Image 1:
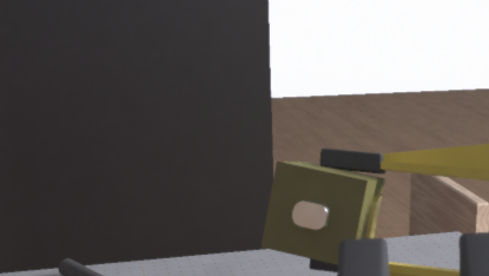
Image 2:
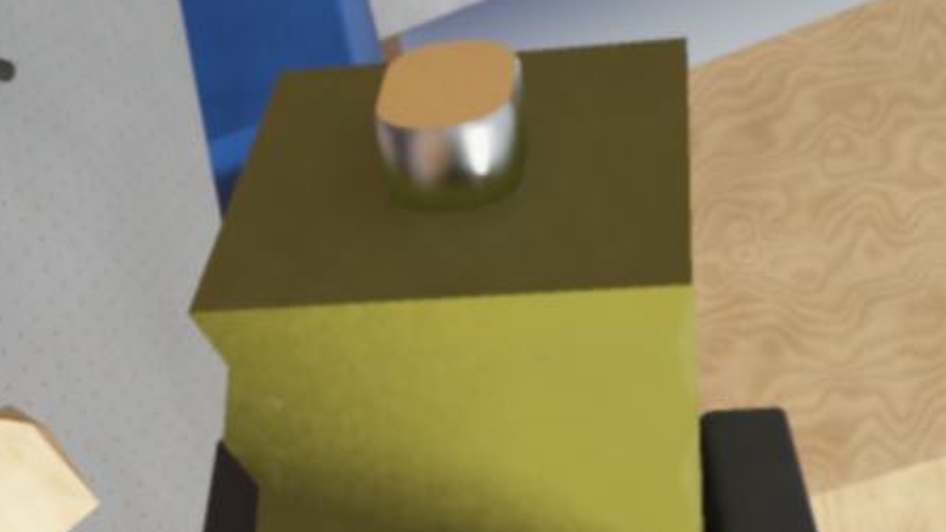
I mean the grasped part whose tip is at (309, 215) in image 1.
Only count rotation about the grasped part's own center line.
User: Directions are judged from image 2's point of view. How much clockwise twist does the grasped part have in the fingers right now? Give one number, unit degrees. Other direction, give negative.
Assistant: +6
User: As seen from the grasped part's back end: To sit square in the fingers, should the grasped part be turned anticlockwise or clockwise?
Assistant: clockwise
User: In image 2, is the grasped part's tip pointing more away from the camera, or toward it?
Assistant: toward
